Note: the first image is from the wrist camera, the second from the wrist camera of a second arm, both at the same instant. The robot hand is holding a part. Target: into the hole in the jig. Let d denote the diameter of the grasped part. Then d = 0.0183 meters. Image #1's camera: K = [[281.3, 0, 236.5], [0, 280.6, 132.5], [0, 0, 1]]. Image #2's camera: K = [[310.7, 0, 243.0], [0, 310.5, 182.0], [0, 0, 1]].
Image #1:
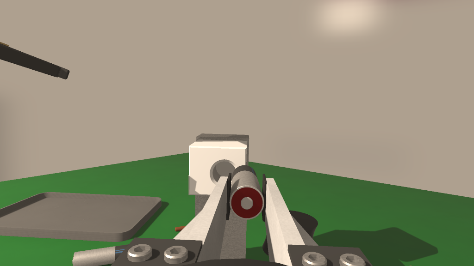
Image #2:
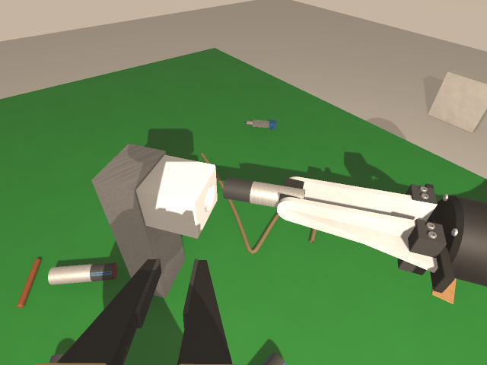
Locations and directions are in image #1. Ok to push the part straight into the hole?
No. Swing the part's rear end 2° down in the image, pivoting on its tip. Shift the part 15.7 mm left. Then push it straight in.
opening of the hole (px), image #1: (224, 173)
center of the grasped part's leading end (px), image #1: (244, 177)
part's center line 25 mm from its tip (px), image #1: (245, 184)
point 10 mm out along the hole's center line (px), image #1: (223, 176)
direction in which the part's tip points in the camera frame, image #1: [0.00, -0.05, 1.00]
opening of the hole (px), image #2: (209, 198)
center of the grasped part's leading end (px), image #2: (225, 187)
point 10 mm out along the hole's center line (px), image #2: (221, 200)
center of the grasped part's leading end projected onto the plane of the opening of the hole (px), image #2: (216, 185)
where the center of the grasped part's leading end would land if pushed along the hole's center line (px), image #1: (244, 174)
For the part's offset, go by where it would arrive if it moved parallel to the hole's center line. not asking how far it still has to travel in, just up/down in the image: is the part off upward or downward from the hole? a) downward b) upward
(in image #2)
b
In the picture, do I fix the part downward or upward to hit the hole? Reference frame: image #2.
Fix it downward in the picture.
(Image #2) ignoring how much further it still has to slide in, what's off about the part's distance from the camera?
it's too far
